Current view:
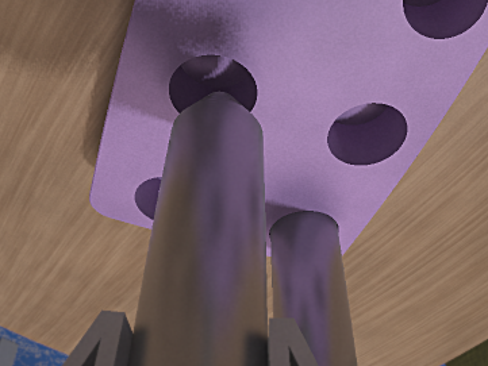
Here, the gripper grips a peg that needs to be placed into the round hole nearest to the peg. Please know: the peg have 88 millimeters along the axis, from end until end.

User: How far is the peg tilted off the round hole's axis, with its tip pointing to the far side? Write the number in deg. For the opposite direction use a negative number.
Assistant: 0
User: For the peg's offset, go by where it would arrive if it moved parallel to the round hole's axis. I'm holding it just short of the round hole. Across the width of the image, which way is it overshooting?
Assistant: To the right.
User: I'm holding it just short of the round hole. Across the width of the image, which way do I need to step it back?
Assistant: To the left.
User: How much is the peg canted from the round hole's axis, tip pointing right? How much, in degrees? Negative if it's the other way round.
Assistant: 0
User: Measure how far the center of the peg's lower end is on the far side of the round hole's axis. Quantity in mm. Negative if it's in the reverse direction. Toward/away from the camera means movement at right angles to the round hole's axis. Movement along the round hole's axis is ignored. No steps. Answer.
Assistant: +4
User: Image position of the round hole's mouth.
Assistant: [212, 92]
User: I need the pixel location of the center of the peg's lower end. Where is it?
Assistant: [219, 104]
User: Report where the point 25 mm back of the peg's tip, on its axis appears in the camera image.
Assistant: [214, 162]
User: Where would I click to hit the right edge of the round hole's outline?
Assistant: [257, 97]
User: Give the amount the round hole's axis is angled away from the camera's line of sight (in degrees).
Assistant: 36
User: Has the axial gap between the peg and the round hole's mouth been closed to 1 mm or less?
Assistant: Yes
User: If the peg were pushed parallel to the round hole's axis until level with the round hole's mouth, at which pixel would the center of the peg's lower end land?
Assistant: [220, 104]
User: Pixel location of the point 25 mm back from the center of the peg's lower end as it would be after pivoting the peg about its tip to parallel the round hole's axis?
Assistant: [214, 162]
